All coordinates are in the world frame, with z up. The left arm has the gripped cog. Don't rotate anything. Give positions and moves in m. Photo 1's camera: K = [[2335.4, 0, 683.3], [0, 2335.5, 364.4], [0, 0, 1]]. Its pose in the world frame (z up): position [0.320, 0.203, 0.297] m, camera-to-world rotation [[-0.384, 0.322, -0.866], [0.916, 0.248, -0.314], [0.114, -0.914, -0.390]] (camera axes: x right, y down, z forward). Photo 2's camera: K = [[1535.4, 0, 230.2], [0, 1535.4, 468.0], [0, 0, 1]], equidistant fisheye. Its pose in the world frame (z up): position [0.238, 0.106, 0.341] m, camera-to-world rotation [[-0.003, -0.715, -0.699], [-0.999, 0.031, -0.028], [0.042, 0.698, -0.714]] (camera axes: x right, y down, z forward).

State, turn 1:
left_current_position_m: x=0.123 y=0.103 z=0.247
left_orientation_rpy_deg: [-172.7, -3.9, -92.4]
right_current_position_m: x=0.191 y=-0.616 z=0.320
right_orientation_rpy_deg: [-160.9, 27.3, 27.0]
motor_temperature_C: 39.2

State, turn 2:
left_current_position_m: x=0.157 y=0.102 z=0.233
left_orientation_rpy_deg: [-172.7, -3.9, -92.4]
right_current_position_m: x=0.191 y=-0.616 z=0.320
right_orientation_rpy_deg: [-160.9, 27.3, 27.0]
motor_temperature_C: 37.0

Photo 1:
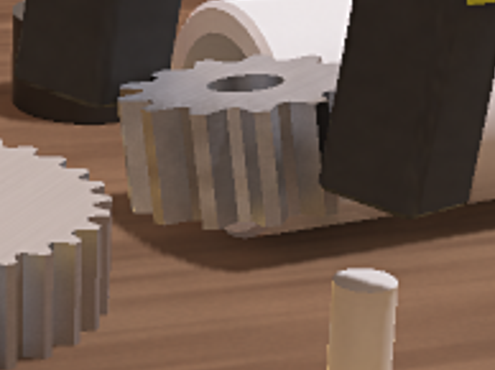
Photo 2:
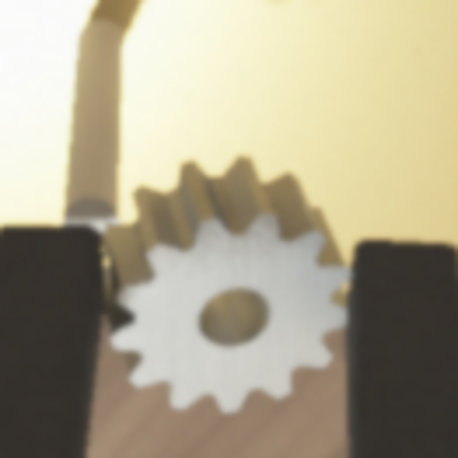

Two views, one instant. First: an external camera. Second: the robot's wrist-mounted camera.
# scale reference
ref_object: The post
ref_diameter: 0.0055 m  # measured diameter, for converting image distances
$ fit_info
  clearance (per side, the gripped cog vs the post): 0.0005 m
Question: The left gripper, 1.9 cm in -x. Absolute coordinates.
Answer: x=0.138 y=0.102 z=0.233
